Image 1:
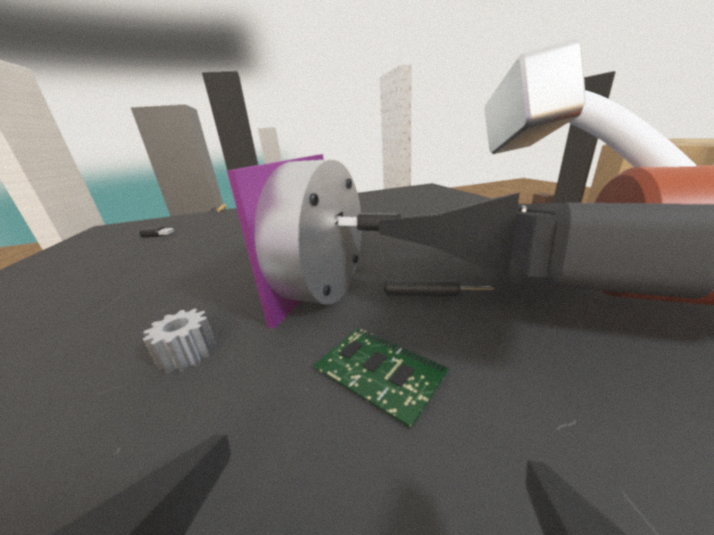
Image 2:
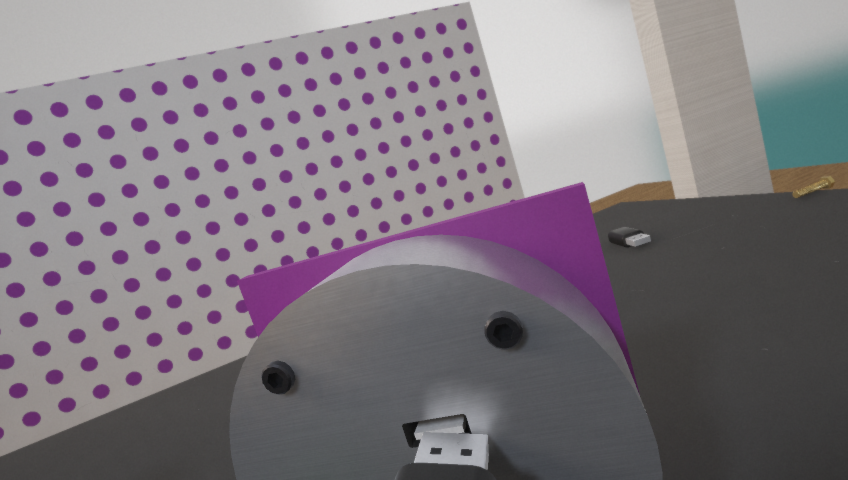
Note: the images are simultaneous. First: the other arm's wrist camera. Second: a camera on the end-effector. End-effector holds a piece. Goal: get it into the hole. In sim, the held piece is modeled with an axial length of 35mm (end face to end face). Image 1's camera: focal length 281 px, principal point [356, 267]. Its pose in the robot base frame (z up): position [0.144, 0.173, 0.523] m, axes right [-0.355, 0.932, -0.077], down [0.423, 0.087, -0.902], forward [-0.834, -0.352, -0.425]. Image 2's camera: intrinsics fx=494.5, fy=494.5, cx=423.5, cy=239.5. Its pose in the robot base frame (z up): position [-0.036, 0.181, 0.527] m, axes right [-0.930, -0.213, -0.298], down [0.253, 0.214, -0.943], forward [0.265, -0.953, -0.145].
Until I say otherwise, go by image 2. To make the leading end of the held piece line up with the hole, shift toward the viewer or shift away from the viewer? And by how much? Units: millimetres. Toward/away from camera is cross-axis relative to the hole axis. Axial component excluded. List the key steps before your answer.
Image 2: tip at [455, 443], hole at [436, 431]
Image 1: tip at [341, 221], hole at [338, 217]
Let g be the gap along the axis, d the offset away from image 2's camera, and s the offset to the right in image 2
s ≈ 3.9 mm
In image 2 it looks 0.8 mm out along the axis: 0.58 g + 0.82 d - 0.03 s = 0.8
In image 1 it looks 1.8 mm out along the axis: 0.91 g - 0.11 d + 0.41 s = 1.8
Solving: g = 0.3 mm, d = 0.9 mm
=> toward, 0.9 mm
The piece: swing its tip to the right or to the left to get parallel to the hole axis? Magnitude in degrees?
right, 2 deg
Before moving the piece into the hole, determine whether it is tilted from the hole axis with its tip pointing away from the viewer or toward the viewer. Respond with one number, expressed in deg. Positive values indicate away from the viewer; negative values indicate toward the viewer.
1
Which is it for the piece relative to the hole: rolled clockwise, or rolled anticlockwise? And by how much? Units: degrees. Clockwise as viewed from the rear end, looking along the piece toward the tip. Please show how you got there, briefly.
Across its tip, its midline runs from [423, 441] to [488, 444]
Matched to the hole, that would run from [425, 448] to [487, 437]
So it's rolled about 13° clockwise
=> clockwise, 13 deg
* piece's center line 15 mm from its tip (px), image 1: [365, 221]
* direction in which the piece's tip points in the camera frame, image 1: [-0.95, -0.08, 0.32]
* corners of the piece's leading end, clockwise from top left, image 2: [422, 431], [487, 433], [488, 455], [424, 452]
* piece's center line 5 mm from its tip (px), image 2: [452, 460]
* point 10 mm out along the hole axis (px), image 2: [425, 466]
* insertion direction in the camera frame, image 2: [0.21, -0.21, 0.95]
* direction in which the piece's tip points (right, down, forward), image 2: [0.18, -0.21, 0.96]
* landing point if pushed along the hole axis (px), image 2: [455, 442]
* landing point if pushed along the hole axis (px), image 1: [341, 220]
